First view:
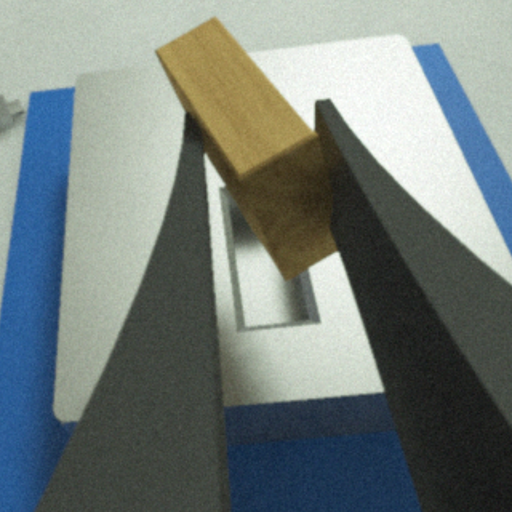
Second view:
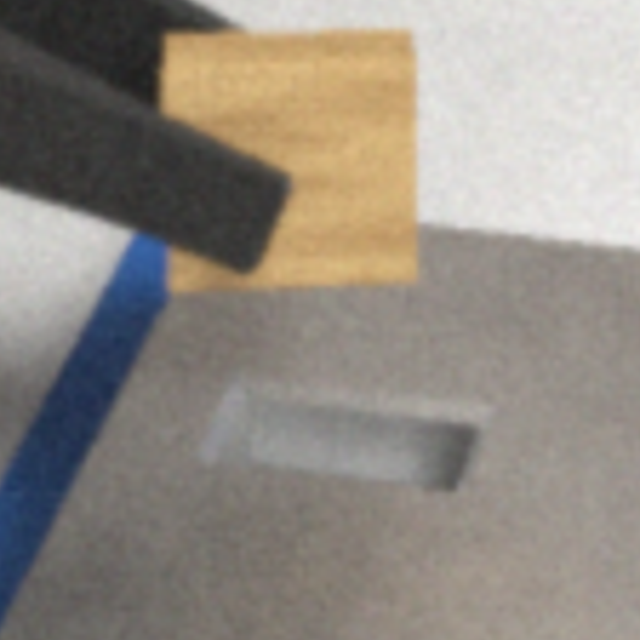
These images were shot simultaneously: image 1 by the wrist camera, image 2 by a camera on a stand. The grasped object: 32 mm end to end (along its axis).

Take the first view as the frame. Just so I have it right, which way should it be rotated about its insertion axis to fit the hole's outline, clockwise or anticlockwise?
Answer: Clockwise

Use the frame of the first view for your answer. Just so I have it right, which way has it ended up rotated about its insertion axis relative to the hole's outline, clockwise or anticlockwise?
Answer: Anticlockwise

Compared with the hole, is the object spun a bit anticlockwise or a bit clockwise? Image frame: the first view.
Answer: anticlockwise

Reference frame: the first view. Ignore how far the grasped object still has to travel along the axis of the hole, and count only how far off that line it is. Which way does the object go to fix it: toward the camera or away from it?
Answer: Away from the camera, 6 mm.

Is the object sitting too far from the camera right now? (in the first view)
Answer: No

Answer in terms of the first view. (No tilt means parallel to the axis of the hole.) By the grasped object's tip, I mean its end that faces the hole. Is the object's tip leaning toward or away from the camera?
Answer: It's leaning away from the camera.

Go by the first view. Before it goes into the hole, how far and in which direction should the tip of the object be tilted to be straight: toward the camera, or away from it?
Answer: 3° toward the camera

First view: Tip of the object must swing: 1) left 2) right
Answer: 1

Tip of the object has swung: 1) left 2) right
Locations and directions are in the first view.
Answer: 2

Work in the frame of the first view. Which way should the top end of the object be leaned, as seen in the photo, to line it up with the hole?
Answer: Right

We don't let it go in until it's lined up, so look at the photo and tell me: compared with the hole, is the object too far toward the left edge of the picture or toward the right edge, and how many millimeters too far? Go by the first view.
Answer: Toward the right edge, 1 mm

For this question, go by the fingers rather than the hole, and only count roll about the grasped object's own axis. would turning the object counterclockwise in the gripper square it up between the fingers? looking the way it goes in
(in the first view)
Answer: no
